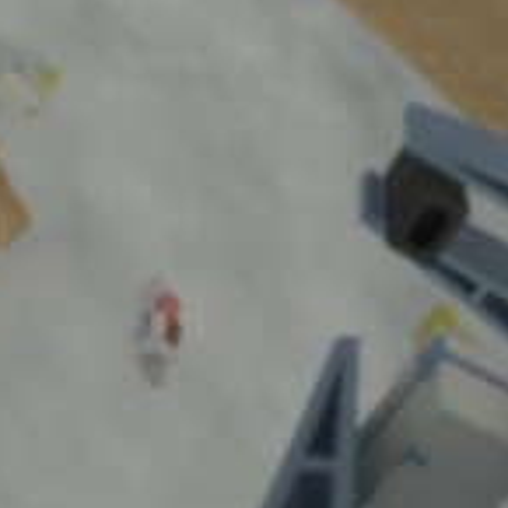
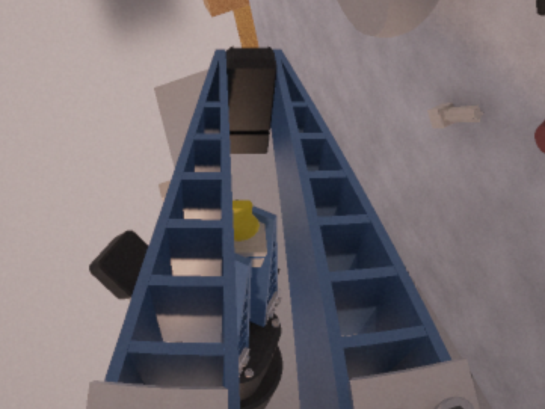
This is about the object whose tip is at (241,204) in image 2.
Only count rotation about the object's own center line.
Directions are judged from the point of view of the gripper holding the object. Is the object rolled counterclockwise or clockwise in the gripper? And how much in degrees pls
29° clockwise

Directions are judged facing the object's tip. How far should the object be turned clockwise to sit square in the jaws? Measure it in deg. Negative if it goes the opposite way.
29
